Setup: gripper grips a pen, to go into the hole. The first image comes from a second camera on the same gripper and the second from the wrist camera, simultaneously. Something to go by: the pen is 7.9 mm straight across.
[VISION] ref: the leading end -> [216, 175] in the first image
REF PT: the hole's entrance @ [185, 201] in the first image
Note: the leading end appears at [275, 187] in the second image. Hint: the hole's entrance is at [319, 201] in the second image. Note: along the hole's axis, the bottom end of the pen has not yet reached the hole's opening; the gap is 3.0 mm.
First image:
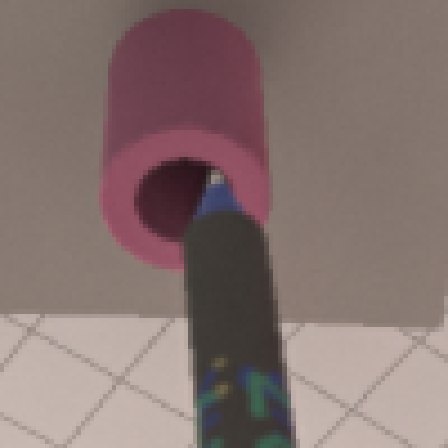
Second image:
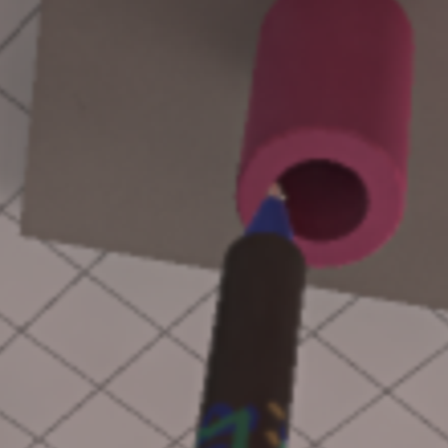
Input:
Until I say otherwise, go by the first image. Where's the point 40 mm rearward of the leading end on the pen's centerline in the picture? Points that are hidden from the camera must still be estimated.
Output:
[243, 414]

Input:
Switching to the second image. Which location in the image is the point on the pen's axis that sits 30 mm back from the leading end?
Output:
[250, 376]

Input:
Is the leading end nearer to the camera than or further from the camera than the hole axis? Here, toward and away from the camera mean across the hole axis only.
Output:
nearer

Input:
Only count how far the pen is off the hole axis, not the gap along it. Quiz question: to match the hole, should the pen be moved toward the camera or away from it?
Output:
Away from it

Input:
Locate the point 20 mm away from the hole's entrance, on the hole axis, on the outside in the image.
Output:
[306, 327]

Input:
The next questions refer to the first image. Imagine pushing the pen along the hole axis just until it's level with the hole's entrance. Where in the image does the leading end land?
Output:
[216, 160]

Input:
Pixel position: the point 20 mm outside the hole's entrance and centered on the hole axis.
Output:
[185, 308]

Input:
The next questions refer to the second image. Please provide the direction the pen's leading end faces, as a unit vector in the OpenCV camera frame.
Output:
[0.12, -0.72, 0.68]

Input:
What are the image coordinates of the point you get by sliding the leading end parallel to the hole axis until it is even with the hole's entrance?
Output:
[277, 169]

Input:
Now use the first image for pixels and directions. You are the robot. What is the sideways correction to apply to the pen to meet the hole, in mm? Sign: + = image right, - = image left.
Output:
-3 mm

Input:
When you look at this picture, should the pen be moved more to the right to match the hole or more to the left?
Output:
left
